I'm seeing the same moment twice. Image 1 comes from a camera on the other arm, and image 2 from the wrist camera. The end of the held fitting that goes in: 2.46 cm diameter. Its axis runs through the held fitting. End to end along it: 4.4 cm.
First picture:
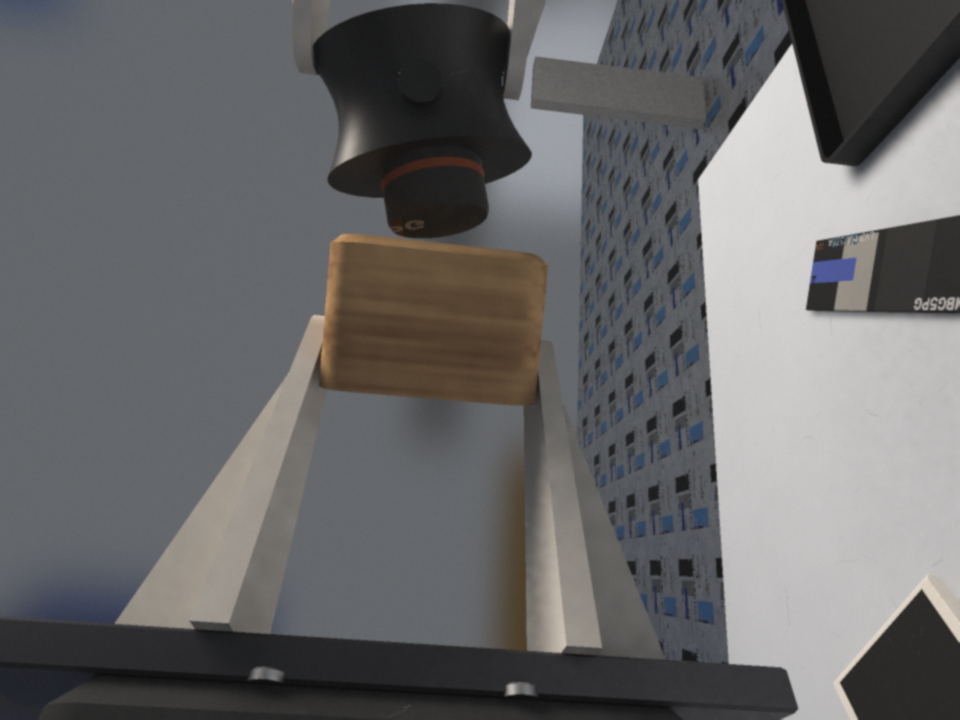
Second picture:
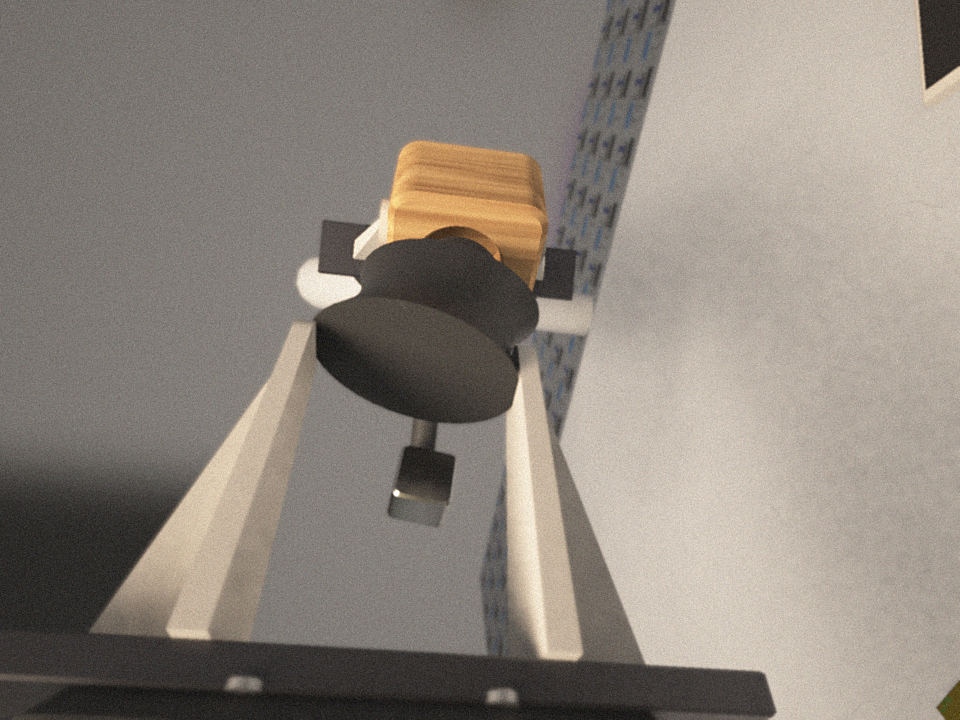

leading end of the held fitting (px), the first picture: (439, 222)
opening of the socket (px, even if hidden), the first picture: (434, 255)
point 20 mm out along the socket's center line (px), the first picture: (441, 170)
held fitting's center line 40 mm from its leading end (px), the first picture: (414, 65)
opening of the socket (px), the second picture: (458, 264)
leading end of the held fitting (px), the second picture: (460, 275)
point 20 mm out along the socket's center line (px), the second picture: (456, 309)
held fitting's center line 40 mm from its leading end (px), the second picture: (417, 354)
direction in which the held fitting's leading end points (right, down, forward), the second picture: [0.22, -0.57, 0.79]
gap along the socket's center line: 8 mm
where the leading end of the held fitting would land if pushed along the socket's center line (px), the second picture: (461, 257)
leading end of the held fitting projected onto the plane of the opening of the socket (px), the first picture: (436, 257)
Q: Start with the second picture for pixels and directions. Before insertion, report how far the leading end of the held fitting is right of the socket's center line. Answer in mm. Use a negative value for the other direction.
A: 1
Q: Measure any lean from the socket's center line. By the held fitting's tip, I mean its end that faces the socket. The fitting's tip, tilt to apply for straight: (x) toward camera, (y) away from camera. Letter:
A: x
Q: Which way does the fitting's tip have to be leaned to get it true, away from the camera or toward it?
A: Toward
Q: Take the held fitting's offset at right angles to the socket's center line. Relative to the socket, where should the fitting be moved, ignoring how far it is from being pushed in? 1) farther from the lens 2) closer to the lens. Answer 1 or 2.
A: 1
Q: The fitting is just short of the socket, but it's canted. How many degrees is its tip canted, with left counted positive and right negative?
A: -13.0°
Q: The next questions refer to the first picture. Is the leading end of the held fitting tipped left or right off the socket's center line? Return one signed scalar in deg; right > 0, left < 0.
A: 13.7
